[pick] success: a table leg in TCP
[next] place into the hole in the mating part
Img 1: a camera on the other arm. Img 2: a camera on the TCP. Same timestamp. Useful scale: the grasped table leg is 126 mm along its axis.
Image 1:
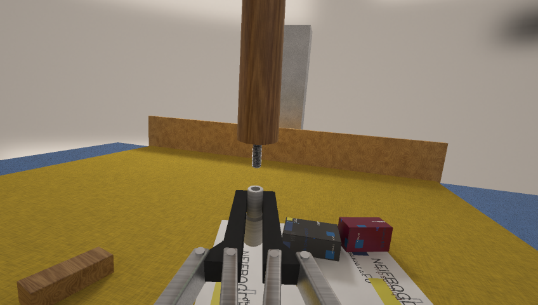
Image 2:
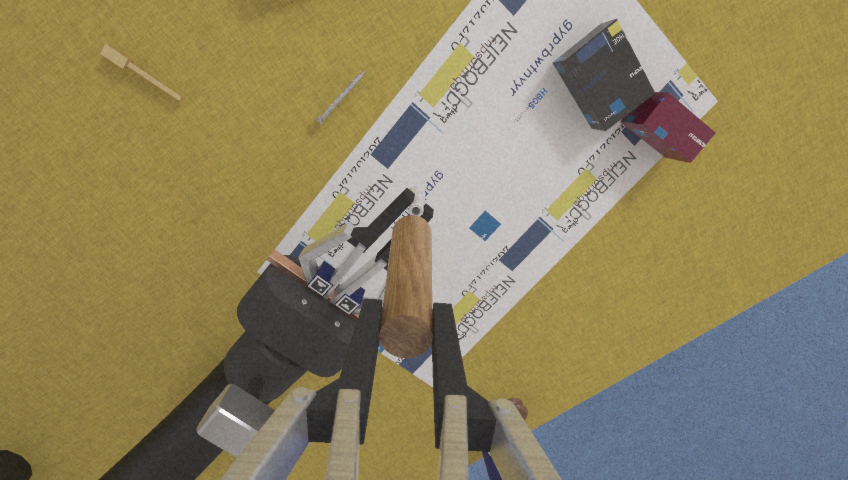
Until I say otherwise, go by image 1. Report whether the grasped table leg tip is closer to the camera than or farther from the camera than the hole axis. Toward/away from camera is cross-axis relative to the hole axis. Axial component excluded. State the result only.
Closer
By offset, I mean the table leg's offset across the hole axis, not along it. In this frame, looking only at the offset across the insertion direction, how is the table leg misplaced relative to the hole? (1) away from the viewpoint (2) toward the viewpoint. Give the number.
2
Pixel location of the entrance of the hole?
[255, 188]
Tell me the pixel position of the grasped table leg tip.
[256, 166]
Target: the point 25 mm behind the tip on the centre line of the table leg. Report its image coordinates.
[258, 129]
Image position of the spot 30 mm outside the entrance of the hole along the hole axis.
[257, 146]
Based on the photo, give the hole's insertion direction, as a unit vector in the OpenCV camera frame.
[-0.05, 0.95, 0.31]
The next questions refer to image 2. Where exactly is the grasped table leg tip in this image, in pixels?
[412, 222]
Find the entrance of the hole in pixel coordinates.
[415, 211]
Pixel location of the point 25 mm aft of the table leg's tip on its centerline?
[411, 237]
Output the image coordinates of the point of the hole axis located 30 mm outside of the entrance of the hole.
[415, 226]
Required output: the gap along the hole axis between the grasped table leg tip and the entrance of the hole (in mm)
17.3
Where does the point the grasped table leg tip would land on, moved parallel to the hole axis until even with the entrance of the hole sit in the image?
[413, 214]
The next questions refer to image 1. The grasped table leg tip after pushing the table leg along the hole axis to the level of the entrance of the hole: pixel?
[255, 190]
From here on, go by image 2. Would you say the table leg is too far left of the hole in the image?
Yes
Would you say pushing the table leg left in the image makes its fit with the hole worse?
Yes
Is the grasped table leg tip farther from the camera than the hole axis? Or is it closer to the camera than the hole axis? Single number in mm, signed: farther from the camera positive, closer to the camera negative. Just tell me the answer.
+2.4
